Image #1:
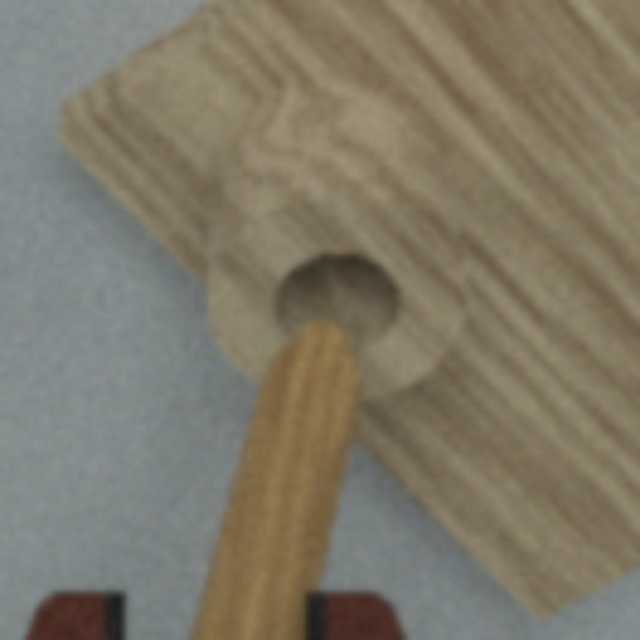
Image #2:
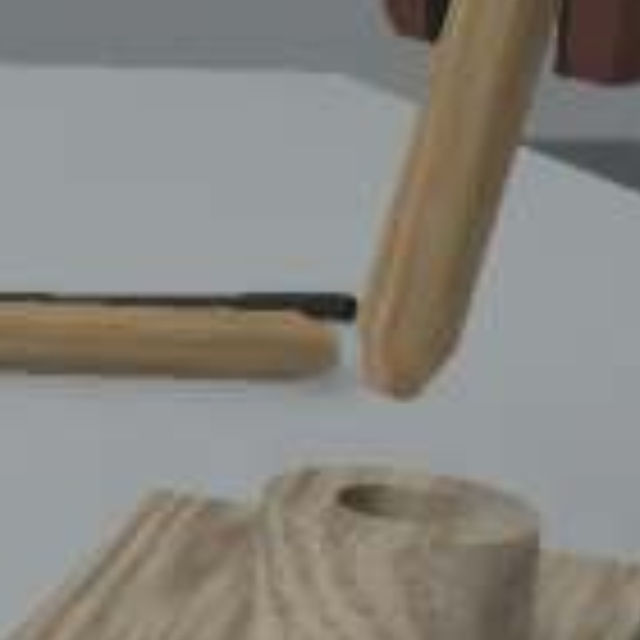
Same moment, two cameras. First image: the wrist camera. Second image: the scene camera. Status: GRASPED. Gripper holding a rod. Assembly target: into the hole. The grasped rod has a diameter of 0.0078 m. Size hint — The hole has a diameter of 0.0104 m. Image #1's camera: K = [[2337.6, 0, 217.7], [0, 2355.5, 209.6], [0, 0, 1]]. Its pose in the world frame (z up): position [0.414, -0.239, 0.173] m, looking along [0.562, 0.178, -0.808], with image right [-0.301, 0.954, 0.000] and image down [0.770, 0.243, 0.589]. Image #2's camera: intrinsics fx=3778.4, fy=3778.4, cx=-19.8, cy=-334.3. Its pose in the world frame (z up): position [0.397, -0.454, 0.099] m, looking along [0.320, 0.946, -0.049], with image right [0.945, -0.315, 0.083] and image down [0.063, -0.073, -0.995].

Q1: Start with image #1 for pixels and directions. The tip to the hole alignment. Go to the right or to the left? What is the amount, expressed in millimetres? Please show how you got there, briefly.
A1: Tip at (323, 343), hole at (337, 303)
Gap along the axis ≈ 9.6 mm
Pushed straight in, it lands at (319, 267)
Its miss has a component of 16.1 px to the left
Scale that way ≈ 12.32 px/mm
Offset = 16.1 / 12.32 = 1.3 mm
Answer: right, 1.3 mm
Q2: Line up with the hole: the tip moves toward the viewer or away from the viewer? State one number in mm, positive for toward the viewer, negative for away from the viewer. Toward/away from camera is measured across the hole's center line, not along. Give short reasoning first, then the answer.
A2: Image #1: tip at (323, 343), hole at (337, 303)
Image #2: tip at (391, 388), hole at (402, 503)
Let g be the gap along the axis, d the offset away from image #1's camera, and s the offset to the right in image #1
s ≈ -1.3 mm
In image #1 it looks 3.0 mm out along the axis: 0.62 g + 0.78 d = 3.0
In image #2 it looks 8.4 mm out along the axis: 0.97 g + 0.19 d + 0.17 s = 8.4
Solving: g = 9.6 mm, d = -3.8 mm
Answer: -3.8
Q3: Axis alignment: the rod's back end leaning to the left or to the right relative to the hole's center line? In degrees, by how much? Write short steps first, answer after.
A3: Tip at (323, 343)
20 mm back along its center line: (275, 533)
If it were straight, that would be at (334, 525)
The difference has a component of 59.3 px to the left
At about 14.13 px/mm, that's 59.3 / 14.13 = 4.2 mm
Its back end leans asin(4.2 / 20) = 12° that way, so its tip points to the right
Answer: left, 12 degrees
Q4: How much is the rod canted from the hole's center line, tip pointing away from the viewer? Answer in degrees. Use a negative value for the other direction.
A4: -3
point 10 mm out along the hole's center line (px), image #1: (342, 383)
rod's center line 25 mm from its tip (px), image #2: (482, 81)
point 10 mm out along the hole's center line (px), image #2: (413, 375)
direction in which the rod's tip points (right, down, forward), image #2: [-0.25, 0.95, 0.18]
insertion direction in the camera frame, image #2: [-0.08, 1.00, 0.05]
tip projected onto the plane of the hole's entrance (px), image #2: (379, 513)
